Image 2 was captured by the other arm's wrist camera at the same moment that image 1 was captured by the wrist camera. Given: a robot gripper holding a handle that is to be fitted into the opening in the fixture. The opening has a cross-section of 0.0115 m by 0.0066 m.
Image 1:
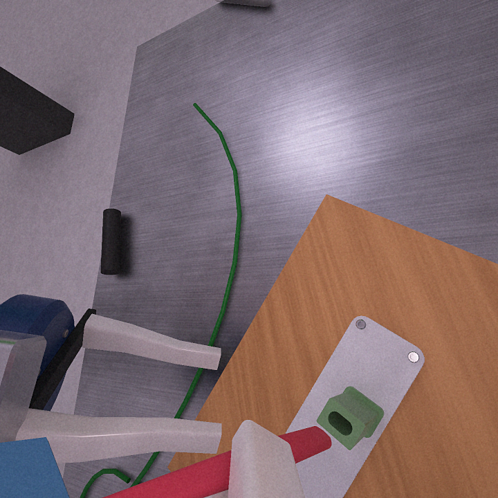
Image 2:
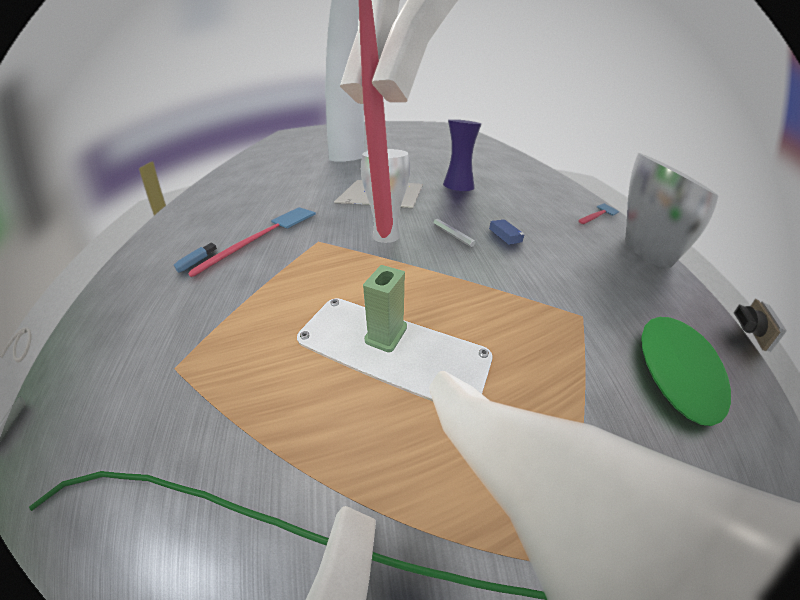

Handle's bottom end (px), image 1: (324, 436)
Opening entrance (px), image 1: (339, 423)
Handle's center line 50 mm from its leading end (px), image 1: (261, 458)
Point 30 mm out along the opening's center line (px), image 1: (318, 437)
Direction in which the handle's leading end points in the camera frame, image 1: [0.52, 0.32, 0.79]
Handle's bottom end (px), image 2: (385, 234)
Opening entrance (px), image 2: (384, 278)
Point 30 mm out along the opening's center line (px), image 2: (383, 219)
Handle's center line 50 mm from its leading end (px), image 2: (374, 113)
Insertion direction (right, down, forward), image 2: [-0.01, 0.75, 0.66]
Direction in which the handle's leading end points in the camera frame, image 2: [0.05, 0.72, 0.69]
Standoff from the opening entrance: 23 mm
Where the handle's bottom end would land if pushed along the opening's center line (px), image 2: (386, 277)
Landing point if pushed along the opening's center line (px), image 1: (339, 425)
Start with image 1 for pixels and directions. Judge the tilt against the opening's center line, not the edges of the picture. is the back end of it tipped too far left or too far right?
left
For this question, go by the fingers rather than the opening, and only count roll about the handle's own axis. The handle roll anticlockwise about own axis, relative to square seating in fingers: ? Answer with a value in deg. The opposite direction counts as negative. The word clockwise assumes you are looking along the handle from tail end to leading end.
-2
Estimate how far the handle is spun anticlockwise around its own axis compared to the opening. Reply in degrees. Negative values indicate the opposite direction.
-2
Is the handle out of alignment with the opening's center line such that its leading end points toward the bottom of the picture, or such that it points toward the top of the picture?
Down
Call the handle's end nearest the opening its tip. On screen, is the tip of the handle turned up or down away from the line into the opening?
down
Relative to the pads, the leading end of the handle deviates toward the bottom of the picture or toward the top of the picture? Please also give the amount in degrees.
0°
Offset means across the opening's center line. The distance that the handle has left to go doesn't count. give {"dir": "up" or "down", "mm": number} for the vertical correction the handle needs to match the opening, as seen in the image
{"dir": "up", "mm": 1}
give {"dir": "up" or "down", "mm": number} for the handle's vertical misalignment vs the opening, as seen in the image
{"dir": "down", "mm": 1}
